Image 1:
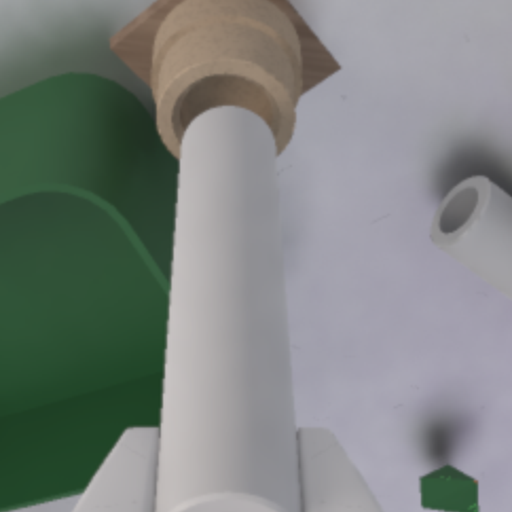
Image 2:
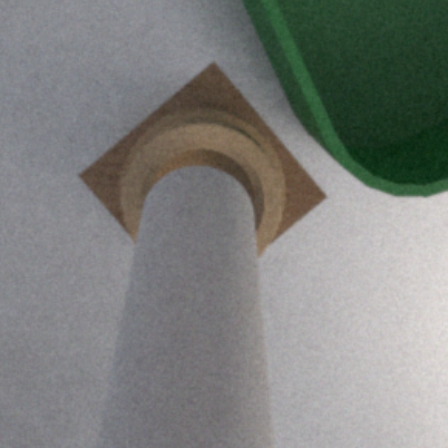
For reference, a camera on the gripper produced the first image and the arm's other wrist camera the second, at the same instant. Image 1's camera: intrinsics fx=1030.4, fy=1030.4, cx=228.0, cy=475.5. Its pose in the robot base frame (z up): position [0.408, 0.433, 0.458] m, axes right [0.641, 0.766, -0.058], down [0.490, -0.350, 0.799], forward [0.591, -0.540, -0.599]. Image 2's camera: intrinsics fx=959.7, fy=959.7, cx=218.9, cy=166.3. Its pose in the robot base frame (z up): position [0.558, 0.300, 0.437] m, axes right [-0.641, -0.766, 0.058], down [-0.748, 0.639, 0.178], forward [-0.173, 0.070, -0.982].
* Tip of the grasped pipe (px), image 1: (228, 151)
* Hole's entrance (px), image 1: (226, 121)
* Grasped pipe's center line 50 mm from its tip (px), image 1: (228, 262)
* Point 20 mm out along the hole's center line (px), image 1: (225, 174)
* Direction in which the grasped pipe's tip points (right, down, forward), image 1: [0.00, -0.69, 0.72]
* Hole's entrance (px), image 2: (202, 202)
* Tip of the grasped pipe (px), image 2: (198, 218)
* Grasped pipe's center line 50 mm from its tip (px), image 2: (191, 341)
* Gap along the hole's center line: 13.2 mm
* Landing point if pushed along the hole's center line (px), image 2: (198, 208)
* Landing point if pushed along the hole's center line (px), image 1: (228, 117)
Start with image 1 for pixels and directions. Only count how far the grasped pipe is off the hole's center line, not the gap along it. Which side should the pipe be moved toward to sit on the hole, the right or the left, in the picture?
left
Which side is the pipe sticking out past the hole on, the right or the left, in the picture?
right
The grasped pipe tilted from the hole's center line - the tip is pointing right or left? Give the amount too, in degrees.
0°
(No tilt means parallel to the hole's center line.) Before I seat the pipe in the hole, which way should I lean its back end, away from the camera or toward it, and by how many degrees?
Away from the camera, by 13 degrees.
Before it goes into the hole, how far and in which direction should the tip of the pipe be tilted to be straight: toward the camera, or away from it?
13° toward the camera
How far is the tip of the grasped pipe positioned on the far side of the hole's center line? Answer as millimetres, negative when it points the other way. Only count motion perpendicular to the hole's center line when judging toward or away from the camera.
-1.2
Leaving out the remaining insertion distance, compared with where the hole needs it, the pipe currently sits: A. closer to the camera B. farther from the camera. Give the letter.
A
